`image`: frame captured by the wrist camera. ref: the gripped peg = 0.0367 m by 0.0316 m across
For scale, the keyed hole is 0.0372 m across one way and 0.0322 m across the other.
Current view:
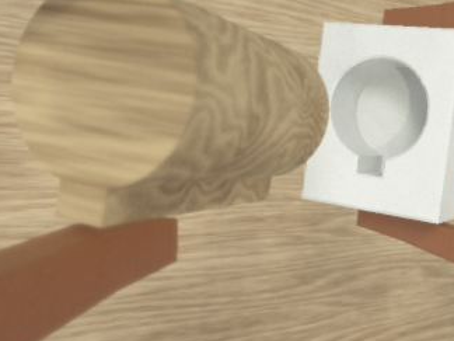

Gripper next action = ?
Tilt the gripped peg's rear end 6.9° further from the camera, pivoting on its leading end. Shift the gripped peg 5.3 mm toward the top of the picture and 6.2 mm nearer to the camera. Then guide it straight in.

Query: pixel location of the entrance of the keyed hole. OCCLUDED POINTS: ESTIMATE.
(376, 108)

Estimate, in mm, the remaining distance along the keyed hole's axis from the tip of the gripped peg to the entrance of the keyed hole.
60.2 mm

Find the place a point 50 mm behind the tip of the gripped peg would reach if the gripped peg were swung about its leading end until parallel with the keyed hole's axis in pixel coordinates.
(129, 93)

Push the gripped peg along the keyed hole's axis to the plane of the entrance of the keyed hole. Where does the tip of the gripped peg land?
(355, 122)
